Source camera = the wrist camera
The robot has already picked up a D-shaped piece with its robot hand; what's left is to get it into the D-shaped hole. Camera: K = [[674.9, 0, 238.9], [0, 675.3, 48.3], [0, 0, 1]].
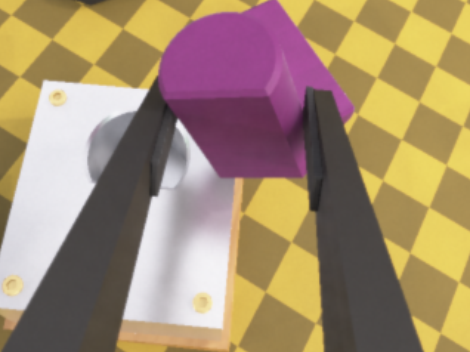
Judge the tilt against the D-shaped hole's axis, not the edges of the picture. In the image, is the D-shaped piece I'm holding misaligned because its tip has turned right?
Yes

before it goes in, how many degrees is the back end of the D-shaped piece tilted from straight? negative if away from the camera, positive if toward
-2.9°

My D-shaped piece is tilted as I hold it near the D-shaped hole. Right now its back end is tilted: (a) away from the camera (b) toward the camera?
a

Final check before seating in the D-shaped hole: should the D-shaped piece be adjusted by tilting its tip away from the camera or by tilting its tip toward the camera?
It should be adjusted by tilting its tip 2.9° away from the camera.

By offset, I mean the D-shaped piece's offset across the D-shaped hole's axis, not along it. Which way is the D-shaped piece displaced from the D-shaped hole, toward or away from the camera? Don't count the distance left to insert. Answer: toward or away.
toward

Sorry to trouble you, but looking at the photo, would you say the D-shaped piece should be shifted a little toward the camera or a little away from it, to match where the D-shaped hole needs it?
away

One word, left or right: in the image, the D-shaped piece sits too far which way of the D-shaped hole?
right

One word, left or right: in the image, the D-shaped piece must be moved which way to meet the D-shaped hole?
left
